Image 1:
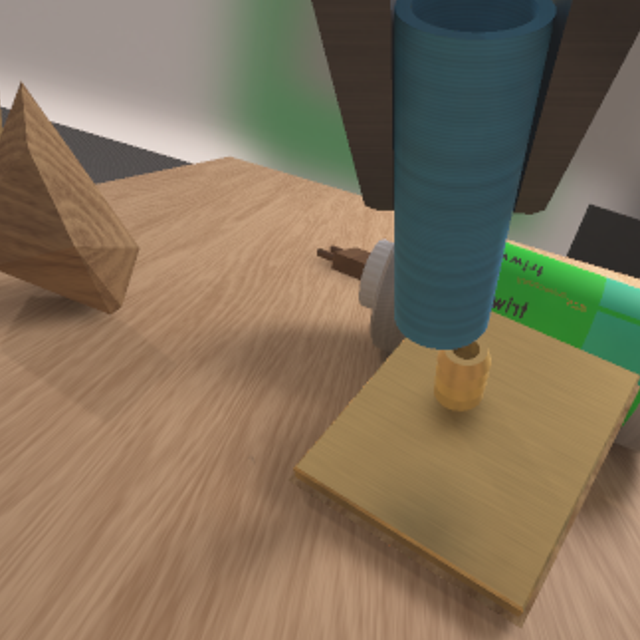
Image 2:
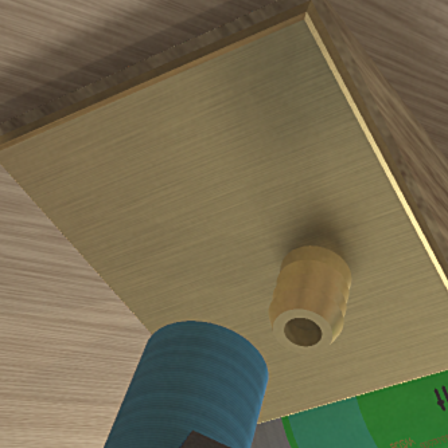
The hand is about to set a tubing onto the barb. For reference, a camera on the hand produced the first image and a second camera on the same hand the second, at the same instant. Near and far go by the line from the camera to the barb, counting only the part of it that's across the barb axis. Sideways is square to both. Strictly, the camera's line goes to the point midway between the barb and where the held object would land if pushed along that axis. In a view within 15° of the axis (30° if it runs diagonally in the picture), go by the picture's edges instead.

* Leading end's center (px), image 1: (441,315)
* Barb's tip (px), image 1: (466,348)
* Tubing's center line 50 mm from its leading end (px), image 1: (473,17)
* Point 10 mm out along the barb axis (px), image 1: (470,322)
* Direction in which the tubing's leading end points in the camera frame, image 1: [0.01, 0.55, 0.84]
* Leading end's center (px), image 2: (207,366)
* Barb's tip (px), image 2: (302,332)
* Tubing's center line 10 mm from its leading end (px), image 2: (192,410)
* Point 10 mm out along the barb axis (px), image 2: (295,366)
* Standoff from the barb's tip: 29 mm
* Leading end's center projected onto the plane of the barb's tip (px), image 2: (243,257)
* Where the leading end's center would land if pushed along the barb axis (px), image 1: (432,399)

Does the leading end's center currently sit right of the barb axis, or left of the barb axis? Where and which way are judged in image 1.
Left

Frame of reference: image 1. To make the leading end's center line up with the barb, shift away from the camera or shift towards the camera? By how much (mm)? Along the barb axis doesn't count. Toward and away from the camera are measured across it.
Away, 19 mm
